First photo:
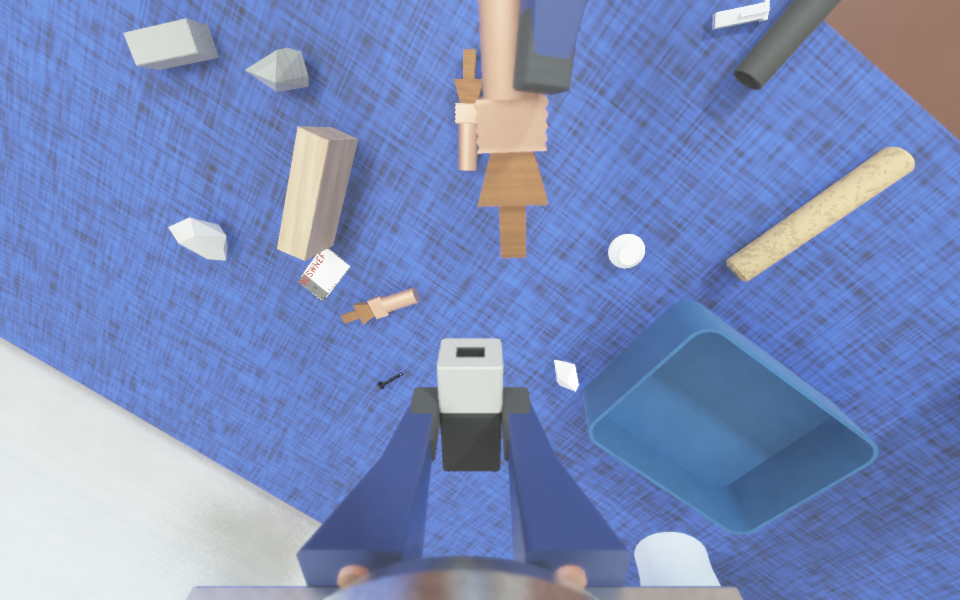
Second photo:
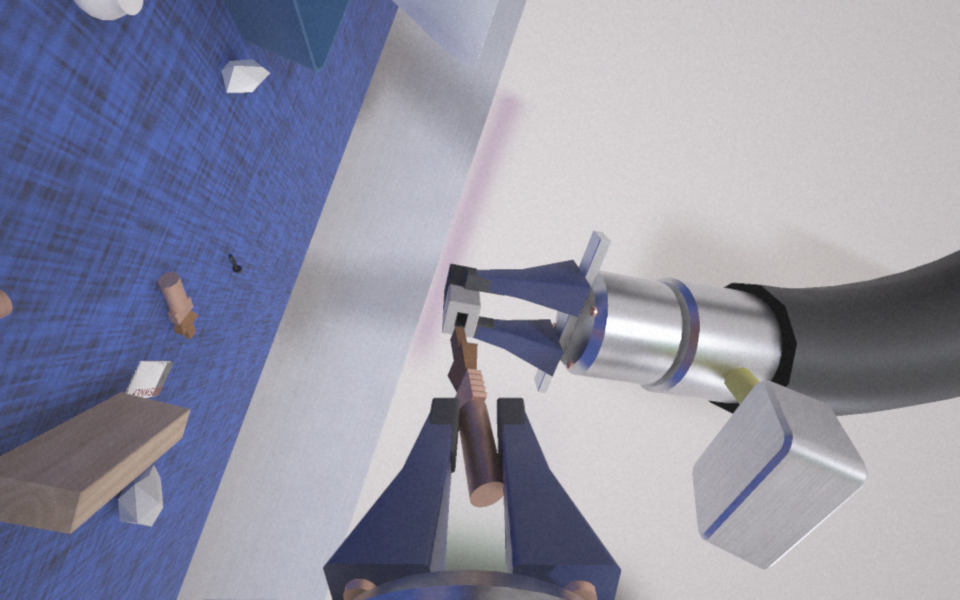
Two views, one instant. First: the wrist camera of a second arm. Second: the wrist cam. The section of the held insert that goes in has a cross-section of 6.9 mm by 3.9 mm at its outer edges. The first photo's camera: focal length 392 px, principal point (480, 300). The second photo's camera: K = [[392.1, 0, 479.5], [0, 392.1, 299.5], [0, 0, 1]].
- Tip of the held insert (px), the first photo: (513, 255)
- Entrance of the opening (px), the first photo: (470, 352)
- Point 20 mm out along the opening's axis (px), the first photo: (469, 291)
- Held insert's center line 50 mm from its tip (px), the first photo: (510, 39)
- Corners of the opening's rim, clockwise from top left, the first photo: (458, 347), (483, 347), (483, 356), (457, 356)
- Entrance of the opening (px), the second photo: (461, 320)
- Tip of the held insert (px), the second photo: (457, 333)
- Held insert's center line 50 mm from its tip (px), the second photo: (477, 440)
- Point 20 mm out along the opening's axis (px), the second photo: (461, 345)
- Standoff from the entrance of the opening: 29 mm
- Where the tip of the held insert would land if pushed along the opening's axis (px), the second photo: (457, 297)
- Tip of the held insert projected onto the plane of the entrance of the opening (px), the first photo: (510, 343)
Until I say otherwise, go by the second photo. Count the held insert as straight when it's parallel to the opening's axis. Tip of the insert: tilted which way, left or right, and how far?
7.0° to the left
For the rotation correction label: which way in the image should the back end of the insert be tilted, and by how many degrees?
Left, 7.0°
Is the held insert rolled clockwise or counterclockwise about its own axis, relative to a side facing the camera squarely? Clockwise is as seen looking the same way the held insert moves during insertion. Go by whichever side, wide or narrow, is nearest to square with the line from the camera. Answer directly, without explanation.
Clockwise
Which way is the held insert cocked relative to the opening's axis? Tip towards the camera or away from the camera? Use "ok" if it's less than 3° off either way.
Towards
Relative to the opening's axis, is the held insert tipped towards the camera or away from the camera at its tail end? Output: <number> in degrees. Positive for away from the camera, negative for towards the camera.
5.1
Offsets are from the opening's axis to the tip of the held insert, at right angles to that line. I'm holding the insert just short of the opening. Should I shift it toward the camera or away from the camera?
I should shift it away from the camera.
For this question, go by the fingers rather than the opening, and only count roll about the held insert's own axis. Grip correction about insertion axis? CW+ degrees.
-20.6°
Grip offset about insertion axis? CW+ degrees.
+20.6°
